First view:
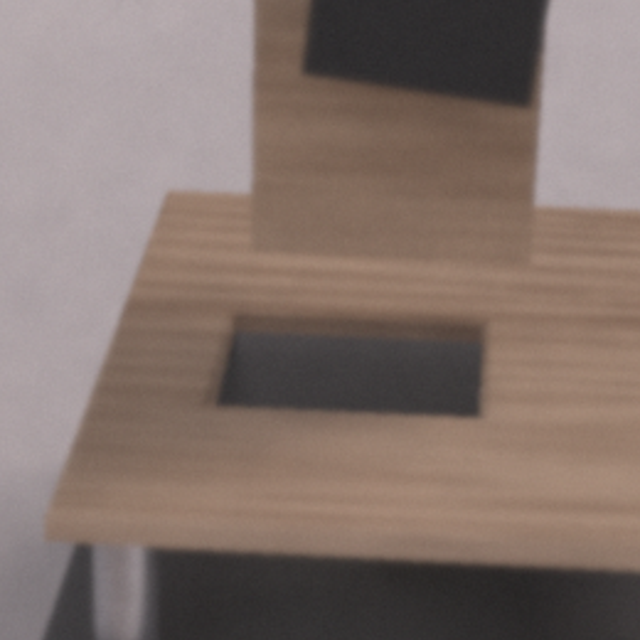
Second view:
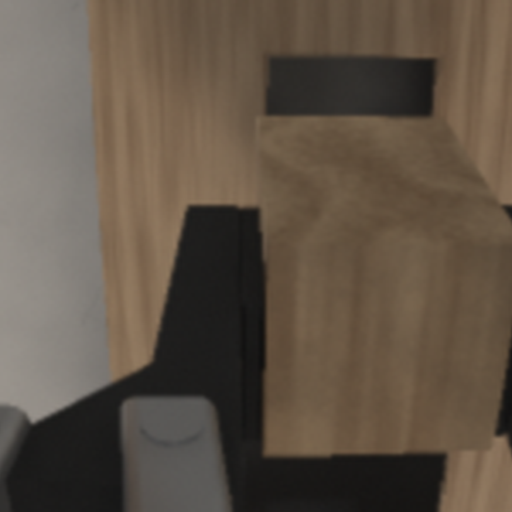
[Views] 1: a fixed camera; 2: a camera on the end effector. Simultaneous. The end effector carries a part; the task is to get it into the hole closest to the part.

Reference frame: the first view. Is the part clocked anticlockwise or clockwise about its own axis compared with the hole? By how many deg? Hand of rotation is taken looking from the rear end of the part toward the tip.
0 degrees
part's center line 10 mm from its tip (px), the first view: (400, 95)
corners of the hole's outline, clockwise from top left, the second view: (267, 57), (439, 59), (427, 216), (265, 217)
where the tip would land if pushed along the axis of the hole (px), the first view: (390, 370)

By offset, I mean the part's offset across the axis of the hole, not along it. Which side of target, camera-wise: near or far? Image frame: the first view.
Near.
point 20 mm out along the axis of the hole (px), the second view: (371, 196)
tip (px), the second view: (347, 203)

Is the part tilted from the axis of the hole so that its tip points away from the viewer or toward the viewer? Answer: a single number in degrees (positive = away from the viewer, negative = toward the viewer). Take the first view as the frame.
0
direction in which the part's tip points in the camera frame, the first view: [-0.02, 0.87, 0.49]
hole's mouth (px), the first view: (352, 359)
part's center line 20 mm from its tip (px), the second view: (368, 279)
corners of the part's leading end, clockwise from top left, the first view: (274, 166), (529, 177), (530, 263), (250, 251)
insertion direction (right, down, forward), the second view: [-0.01, -0.43, 0.90]
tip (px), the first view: (396, 213)
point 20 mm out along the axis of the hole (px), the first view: (359, 136)
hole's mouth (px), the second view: (351, 139)
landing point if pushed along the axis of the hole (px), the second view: (335, 163)
